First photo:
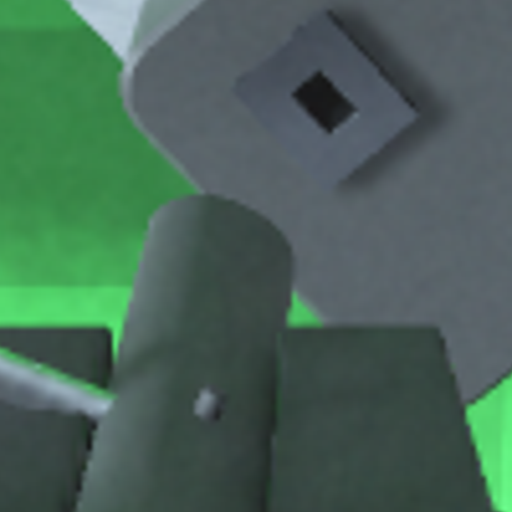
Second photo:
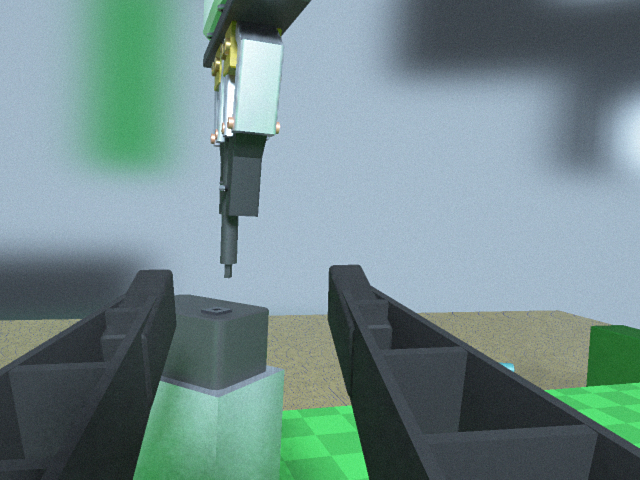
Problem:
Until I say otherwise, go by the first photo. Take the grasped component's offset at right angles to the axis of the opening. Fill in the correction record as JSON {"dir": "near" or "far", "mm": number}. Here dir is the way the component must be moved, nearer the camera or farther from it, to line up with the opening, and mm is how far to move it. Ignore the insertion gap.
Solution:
{"dir": "near", "mm": 4}
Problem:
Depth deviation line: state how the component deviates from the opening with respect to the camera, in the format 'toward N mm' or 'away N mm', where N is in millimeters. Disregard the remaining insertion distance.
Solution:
away 4 mm
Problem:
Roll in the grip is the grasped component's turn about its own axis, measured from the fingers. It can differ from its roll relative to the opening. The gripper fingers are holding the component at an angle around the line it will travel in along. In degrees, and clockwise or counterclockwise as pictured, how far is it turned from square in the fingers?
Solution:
23.7 degrees, clockwise
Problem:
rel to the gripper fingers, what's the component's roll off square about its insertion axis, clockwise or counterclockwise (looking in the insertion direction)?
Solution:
clockwise
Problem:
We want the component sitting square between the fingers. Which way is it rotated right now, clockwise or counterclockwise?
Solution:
Right now it's rotated clockwise, by 23.7°.
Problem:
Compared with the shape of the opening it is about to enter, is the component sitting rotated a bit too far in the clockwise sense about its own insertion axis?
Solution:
No
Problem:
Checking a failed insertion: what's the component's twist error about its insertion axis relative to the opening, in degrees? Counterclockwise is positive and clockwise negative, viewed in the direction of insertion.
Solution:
25.0°
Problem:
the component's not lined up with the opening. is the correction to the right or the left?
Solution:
to the right
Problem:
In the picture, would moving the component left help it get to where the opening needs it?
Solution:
No
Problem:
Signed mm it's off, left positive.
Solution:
6 mm
